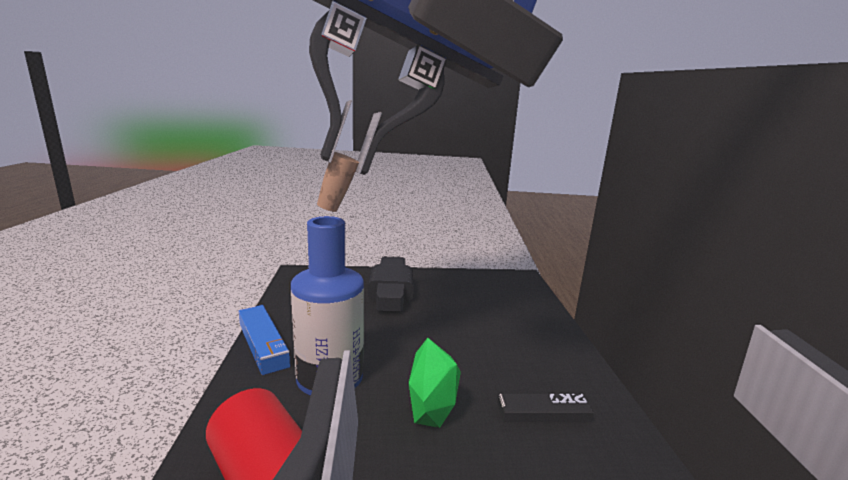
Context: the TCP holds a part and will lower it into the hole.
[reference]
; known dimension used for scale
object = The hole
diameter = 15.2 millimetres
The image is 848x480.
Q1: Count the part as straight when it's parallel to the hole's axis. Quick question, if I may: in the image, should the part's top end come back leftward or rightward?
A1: It should come back 21° leftward.
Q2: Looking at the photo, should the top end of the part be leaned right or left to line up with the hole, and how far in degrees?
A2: Left, 21°
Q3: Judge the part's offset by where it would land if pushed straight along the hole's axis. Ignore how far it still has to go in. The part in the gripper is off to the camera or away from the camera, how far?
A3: To the camera, 8.8 mm.
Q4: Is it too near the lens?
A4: Yes
